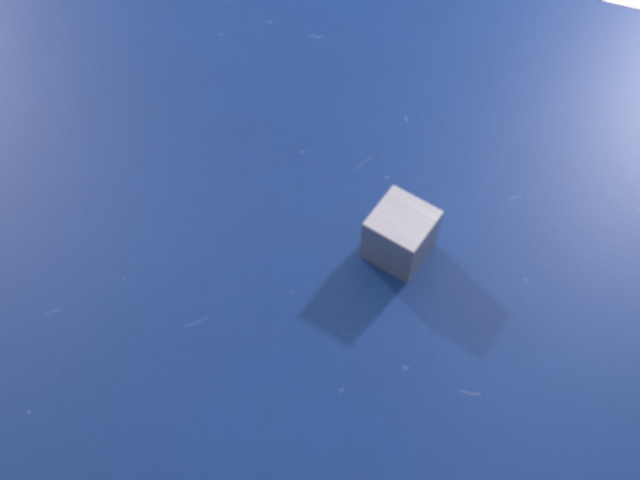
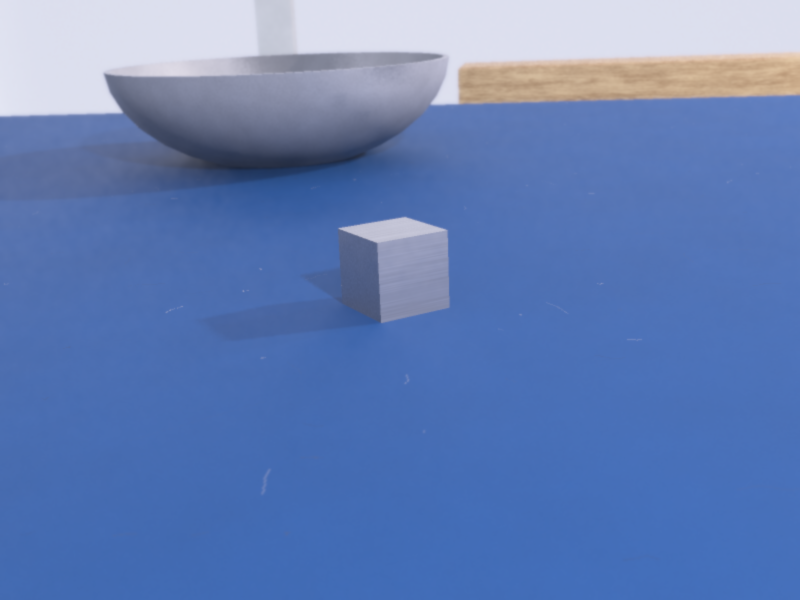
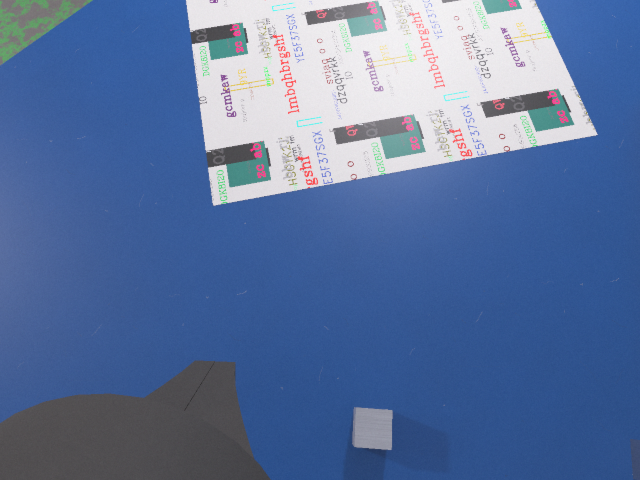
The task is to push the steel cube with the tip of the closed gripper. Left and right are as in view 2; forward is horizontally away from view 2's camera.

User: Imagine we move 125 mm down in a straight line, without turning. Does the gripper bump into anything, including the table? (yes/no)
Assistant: no
